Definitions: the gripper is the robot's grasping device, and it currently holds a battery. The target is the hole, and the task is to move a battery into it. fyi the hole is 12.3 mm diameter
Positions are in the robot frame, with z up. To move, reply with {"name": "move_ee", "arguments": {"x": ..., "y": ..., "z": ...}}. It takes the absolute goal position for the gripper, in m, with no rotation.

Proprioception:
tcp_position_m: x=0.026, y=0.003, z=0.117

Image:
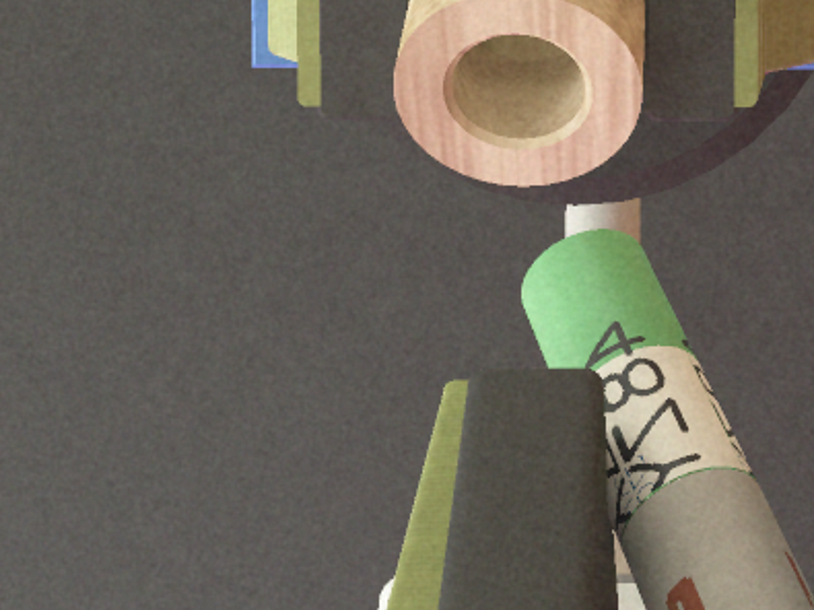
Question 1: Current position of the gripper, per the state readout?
x=0.026, y=0.003, z=0.117
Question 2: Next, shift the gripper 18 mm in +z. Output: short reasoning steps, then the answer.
Now at x=0.026, y=0.003, z=0.117
Move by x=0.000, y=0.000, z=0.018
x: 0.026 + 0.000 = 0.026
y: 0.003 + 0.000 = 0.003
z: 0.117 + 0.018 = 0.135
Final answer: {"name": "move_ee", "arguments": {"x": 0.026, "y": 0.003, "z": 0.135}}
